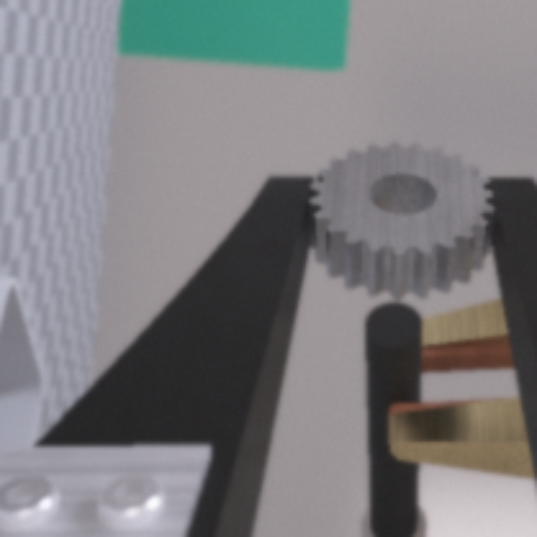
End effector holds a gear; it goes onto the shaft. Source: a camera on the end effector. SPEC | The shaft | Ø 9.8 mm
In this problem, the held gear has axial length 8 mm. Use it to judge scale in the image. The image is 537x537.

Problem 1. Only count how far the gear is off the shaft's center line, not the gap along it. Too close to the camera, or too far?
Too close.
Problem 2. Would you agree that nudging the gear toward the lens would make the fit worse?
Yes
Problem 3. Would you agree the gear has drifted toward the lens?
Yes
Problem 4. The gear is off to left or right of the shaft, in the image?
Right
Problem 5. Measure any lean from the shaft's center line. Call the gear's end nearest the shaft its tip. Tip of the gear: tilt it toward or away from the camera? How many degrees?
Away, 6°
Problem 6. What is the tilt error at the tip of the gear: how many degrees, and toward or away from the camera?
6° toward the camera
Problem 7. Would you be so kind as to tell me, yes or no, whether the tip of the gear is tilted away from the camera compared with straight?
No
